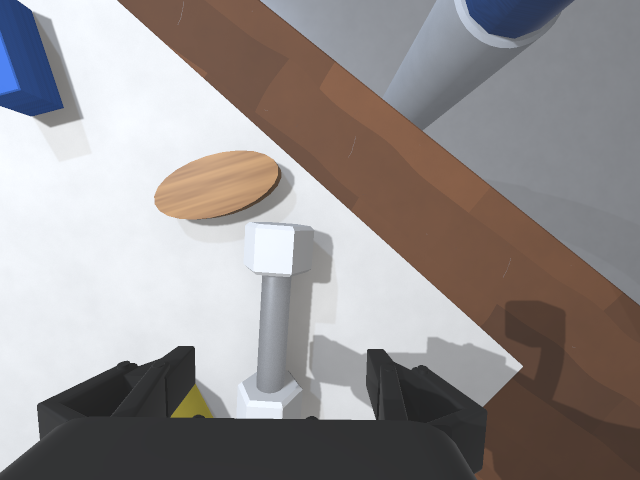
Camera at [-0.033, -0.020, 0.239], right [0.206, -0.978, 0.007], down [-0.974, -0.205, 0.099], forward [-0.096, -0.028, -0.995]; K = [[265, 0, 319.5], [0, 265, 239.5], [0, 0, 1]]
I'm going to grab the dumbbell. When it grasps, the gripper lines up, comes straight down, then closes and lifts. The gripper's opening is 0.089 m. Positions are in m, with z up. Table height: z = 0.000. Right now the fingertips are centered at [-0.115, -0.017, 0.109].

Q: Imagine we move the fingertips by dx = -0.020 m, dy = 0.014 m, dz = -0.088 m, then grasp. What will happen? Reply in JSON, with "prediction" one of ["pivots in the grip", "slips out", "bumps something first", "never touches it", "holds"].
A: {"prediction": "holds"}
